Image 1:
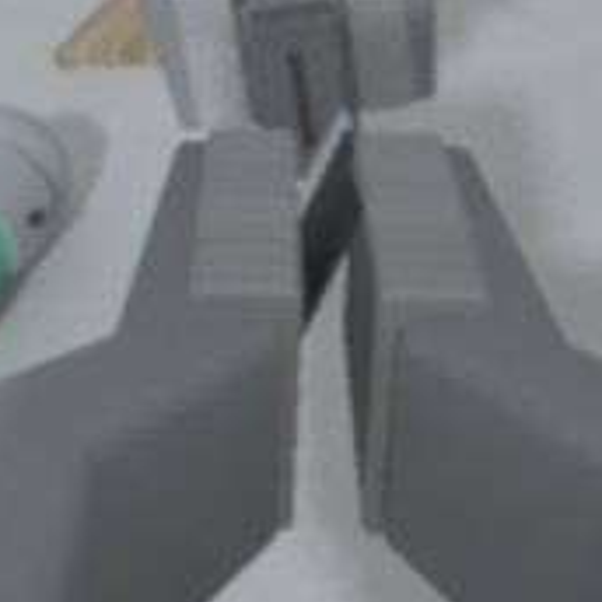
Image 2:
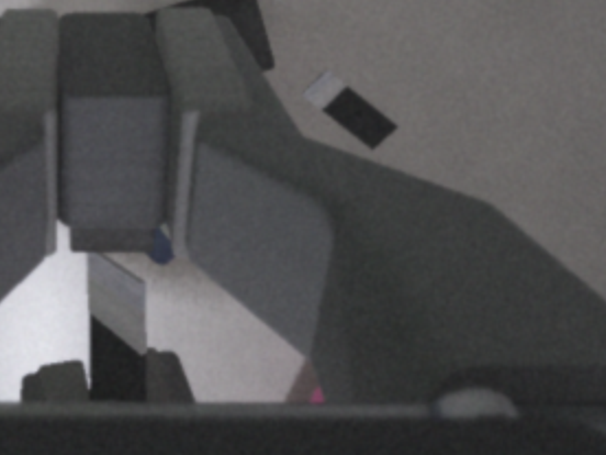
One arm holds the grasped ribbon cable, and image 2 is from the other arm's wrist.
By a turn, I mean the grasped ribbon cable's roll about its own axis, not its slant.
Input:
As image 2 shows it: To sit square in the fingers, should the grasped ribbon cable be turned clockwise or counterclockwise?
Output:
clockwise
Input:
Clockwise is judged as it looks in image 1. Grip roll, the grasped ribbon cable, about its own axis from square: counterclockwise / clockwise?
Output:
clockwise
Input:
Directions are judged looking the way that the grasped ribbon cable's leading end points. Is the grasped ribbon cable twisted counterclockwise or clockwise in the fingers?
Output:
clockwise
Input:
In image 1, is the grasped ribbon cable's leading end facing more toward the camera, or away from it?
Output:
away
